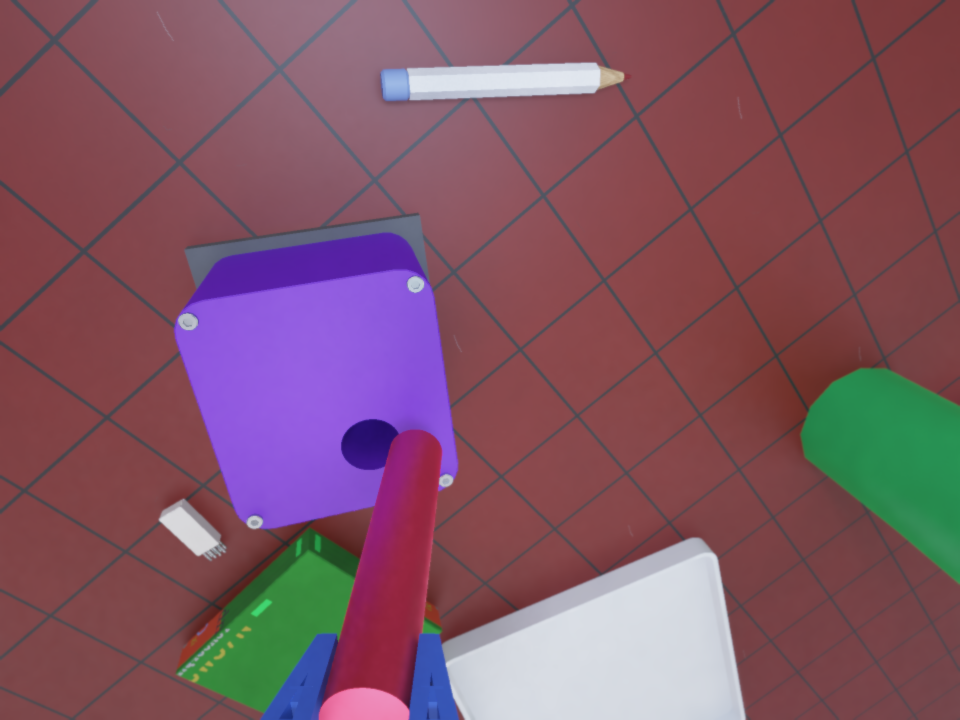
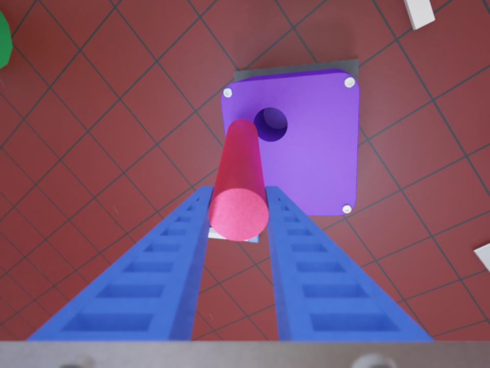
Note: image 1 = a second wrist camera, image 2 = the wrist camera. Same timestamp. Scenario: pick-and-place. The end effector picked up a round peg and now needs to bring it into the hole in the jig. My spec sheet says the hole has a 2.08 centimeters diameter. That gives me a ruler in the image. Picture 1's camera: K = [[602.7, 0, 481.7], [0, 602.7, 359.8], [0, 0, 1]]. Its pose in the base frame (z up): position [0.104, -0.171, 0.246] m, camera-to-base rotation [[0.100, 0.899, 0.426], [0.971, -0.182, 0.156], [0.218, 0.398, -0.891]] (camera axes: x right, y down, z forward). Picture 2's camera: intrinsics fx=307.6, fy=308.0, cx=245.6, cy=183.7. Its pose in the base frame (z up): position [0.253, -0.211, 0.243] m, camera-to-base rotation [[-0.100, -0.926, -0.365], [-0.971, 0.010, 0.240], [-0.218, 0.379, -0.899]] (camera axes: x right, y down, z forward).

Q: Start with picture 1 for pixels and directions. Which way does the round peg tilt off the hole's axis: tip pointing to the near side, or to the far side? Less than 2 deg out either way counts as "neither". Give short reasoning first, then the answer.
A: If it were straight, the round peg would be seen about 33° from end-on
It's seen about 32° from end-on
Its rear end leans 33 - 32 = 1° to the near side, so its tip points to the far side
=> neither
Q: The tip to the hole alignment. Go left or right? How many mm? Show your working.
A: Tip at [416, 452], hole at [371, 445]
Gap along the axis ≈ 12.9 mm
Pushed straight in, it lands at [411, 432]
Its miss has a component of 42.0 px right
Scale that way ≈ 2.88 px/mm
Offset = 42.0 / 2.88 = 14.6 mm
=> 14.6 mm left
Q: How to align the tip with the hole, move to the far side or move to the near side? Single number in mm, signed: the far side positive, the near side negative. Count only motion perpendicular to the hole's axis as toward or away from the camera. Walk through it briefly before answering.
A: Picture 1: tip at [416, 452], hole at [371, 445]
Picture 2: tip at [242, 133], hole at [270, 124]
Let g be the gap along the axis, d the offset away from picture 1's camera, and s the offset to the right in picture 1
s ≈ 14.6 mm
In picture 1 it looks 4.2 mm out along the axis: 0.52 g + 0.85 d - 0.05 s = 4.2
In picture 2 it looks 13.4 mm out along the axis: 0.25 g - 0.76 d + 0.6 s = 13.4
Solving: g = 12.7 mm, d = -1.9 mm
=> 1.9
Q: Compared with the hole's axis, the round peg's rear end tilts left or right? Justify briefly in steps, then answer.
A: Tip at [416, 452]
50 mm back along its center line: [396, 555]
If it were straight, that would be at [439, 554]
The difference has a component of 42.4 px left
At about 3.91 px/mm, that's 42.4 / 3.91 = 10.8 mm
Its rear end leans asin(10.8 / 50) = 12° that way, so its tip points right
=> left
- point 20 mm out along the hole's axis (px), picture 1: [374, 477]
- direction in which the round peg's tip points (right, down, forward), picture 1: [0.00, -0.39, 0.92]
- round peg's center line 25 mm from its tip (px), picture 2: [241, 146]
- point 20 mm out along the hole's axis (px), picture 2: [264, 132]
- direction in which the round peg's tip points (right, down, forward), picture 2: [0.00, -0.40, 0.92]
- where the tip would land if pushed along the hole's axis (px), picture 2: [247, 129]
